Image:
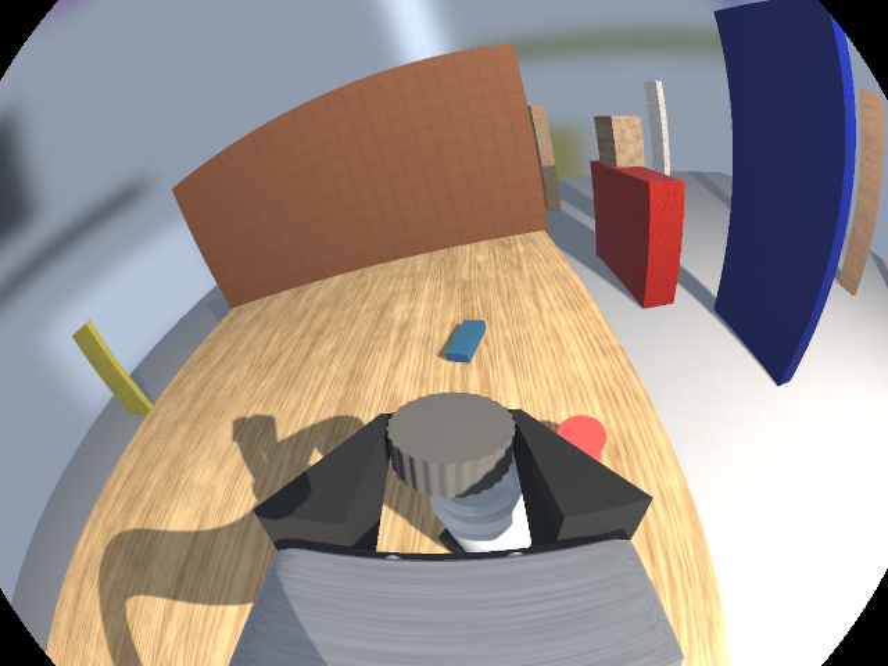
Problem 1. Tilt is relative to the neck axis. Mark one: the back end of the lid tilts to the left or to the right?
right
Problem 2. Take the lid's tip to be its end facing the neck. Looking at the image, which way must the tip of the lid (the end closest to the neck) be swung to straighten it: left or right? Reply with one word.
right
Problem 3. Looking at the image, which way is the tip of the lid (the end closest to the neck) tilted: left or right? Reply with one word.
left
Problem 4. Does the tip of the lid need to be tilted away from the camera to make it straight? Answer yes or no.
yes
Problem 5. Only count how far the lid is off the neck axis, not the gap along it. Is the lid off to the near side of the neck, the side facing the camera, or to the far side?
far
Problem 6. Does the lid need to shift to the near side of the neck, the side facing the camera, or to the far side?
near
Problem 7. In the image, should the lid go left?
No
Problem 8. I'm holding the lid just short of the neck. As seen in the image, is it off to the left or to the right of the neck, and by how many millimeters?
To the left, 9.2 mm
